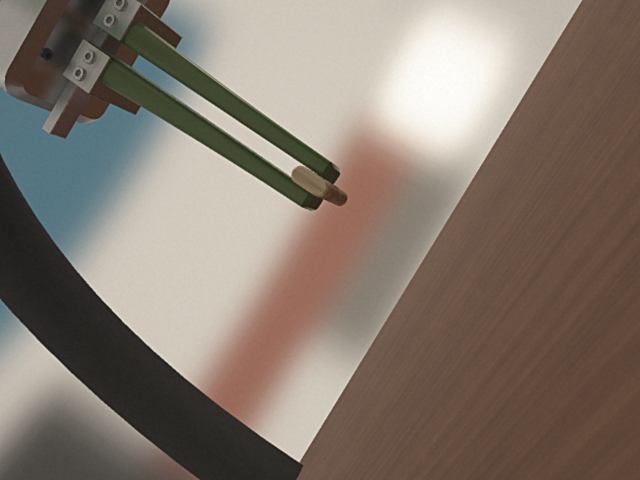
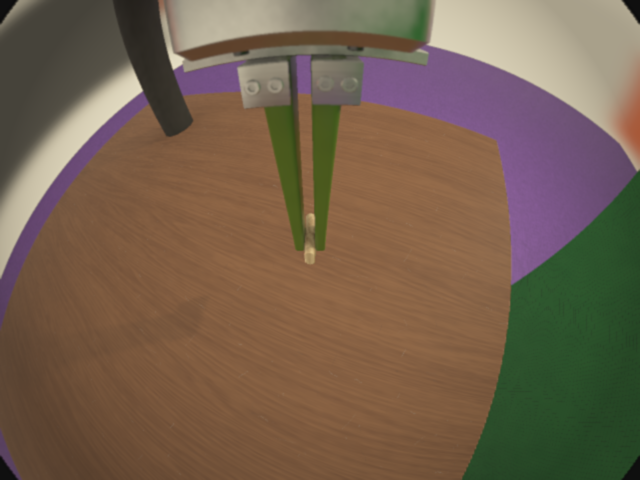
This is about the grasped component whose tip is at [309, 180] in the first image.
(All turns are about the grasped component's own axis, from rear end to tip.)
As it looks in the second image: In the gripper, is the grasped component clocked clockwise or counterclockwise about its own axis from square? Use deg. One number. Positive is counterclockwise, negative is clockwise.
1
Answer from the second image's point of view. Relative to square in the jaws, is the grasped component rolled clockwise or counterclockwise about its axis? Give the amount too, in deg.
counterclockwise, 1°
